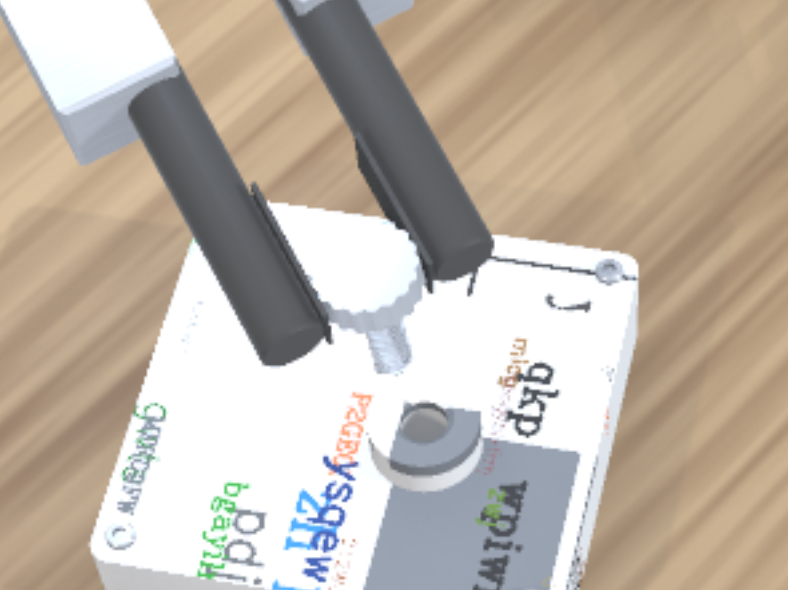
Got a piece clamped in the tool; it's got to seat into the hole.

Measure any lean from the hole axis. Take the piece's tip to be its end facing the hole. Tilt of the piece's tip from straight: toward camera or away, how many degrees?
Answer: Away, 2°
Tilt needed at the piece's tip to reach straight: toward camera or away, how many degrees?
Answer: Toward, 2°
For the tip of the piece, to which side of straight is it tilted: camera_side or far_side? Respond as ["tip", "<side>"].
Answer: ["tip", "far_side"]
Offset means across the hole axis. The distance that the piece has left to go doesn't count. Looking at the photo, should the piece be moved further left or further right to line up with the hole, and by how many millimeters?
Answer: Further right, 4.4 mm
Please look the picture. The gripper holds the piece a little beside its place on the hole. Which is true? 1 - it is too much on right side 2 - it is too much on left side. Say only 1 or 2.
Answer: 2
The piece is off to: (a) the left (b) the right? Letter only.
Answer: a
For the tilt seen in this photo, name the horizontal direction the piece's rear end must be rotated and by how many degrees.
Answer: Right, 5°
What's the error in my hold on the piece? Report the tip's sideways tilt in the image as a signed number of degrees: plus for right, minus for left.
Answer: 5°
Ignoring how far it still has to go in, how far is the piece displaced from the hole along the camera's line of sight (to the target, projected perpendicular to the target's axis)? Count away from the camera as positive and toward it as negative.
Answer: -3.0 mm
